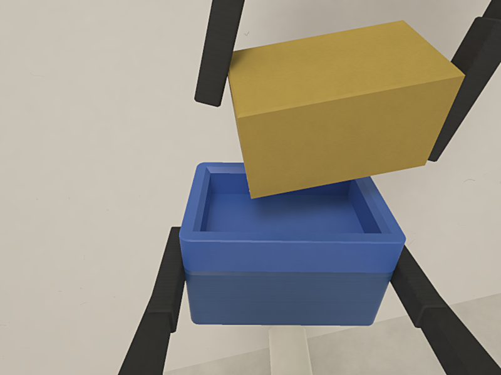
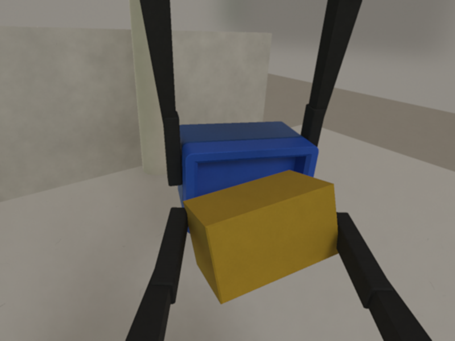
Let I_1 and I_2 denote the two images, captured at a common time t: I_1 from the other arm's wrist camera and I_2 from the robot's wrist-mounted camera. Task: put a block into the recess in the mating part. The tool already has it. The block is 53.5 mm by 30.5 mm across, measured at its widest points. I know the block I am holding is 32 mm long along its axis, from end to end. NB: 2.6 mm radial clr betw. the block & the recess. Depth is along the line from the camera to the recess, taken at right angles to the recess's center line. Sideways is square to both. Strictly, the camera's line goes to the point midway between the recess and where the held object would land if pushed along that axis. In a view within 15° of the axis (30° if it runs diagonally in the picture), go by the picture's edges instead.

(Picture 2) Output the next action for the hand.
Tilt the block's rear end 14° to the left and 10° away from the viewer, pivoting on its leading end. Turn it 8° clockwise, as seen from its rear end. Move the block 9.6 mm to the right and 4.9 mm away from the viewer. Then guide it straight in.
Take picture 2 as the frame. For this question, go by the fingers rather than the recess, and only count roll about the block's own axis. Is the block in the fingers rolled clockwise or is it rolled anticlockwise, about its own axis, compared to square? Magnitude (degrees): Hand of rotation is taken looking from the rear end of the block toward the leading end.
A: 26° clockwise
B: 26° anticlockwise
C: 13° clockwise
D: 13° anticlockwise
D
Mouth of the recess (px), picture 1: [286, 195]
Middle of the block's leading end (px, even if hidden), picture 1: [323, 149]
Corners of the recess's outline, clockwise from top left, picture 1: [210, 169], [353, 170], [383, 229], [199, 227]
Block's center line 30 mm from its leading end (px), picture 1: [330, 66]
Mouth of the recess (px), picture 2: [252, 191]
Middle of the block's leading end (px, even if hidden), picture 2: [244, 214]
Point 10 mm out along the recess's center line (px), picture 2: [259, 201]
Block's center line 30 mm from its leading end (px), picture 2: [278, 240]
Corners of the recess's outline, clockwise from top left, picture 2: [198, 164], [308, 157], [297, 213], [197, 224]
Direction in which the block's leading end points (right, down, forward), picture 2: [-0.37, -0.17, 0.91]
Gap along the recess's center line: 18.8 mm
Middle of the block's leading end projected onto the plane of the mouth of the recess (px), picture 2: [233, 193]
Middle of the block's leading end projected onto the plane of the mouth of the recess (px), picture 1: [315, 195]
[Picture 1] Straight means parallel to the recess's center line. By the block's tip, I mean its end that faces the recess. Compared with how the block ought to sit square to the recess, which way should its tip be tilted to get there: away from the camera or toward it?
Toward it
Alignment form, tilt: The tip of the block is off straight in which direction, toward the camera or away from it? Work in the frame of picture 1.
The tip is off straight by 17° away from the camera.
